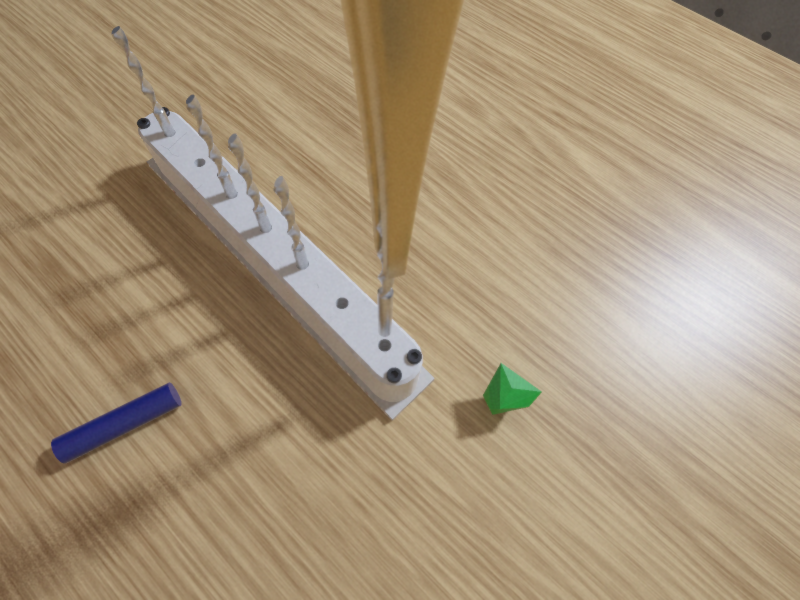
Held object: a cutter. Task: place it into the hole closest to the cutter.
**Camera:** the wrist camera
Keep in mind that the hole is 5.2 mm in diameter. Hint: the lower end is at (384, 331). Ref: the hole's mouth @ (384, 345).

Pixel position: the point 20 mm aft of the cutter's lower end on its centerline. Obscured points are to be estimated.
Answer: (385, 307)
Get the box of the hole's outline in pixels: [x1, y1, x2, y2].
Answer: [377, 339, 391, 351]
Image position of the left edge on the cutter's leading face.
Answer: (379, 331)
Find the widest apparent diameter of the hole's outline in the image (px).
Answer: 14
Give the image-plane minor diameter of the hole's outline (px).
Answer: 13
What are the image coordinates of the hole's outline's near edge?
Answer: (384, 351)
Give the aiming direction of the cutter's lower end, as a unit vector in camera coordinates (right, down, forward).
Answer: [-0.04, 0.44, 0.90]
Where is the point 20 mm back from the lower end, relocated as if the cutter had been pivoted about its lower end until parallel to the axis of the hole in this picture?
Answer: (385, 307)
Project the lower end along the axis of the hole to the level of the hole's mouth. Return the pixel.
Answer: (384, 345)
